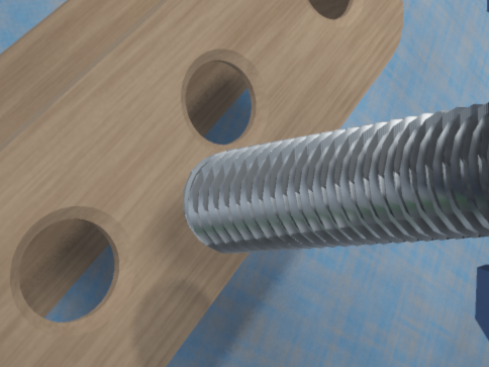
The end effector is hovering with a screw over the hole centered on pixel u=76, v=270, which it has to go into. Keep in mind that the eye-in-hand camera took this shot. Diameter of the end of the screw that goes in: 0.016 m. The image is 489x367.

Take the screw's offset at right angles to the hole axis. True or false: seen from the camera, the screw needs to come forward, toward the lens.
True
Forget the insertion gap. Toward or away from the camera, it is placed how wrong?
Too far away from the camera
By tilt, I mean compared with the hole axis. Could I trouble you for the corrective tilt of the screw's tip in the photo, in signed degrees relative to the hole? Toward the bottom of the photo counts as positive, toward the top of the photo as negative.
-3°
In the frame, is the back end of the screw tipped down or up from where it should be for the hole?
up
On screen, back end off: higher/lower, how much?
Higher, 3°
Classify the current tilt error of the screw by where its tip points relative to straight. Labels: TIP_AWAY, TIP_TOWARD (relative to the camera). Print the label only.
TIP_AWAY
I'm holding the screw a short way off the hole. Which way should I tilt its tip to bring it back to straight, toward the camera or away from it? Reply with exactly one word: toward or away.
toward
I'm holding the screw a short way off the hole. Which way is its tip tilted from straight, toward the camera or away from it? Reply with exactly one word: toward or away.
away
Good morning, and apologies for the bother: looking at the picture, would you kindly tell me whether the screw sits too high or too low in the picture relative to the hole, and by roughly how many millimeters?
Too high, by 10.4 mm
